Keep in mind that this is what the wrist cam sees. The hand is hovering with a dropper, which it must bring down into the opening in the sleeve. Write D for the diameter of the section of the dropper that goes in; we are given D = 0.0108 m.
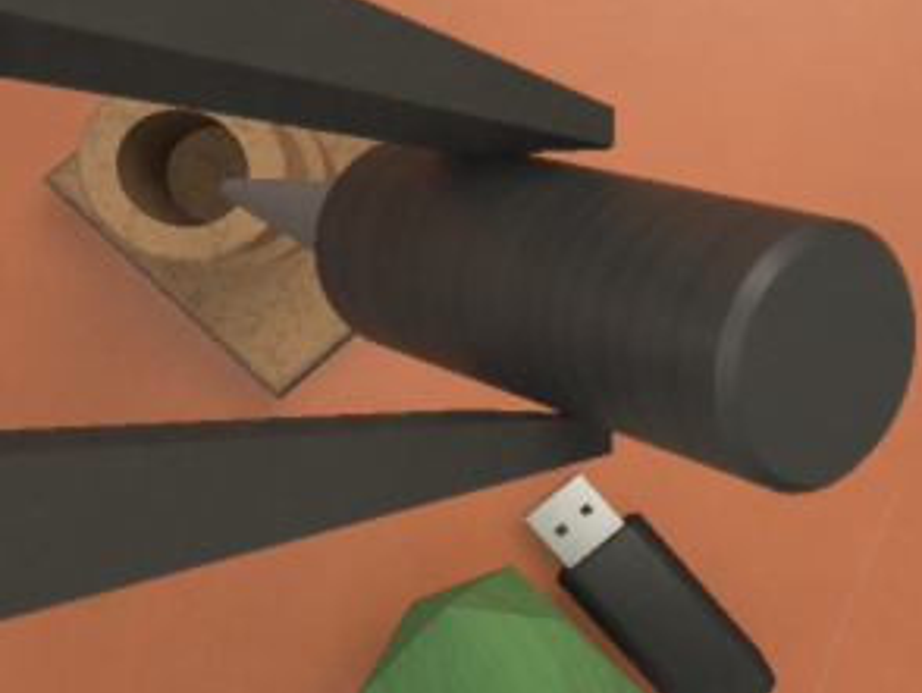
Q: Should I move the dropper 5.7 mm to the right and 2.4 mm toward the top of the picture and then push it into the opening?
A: No. That move goes the wrong way. Swing the dropper's tail end 31° to the left and 9° toward the top of the picture, pivoting on its tip. Move the dropper 5.7 mm to the left and 2.4 mm toward the top of the picture. Then slide it straight in.
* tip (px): [231, 189]
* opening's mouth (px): [183, 168]
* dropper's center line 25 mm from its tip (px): [360, 226]
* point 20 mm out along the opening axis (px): [151, 161]
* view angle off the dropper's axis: 26°
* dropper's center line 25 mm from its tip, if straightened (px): [196, 184]
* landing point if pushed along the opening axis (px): [243, 191]
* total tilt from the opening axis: 32°
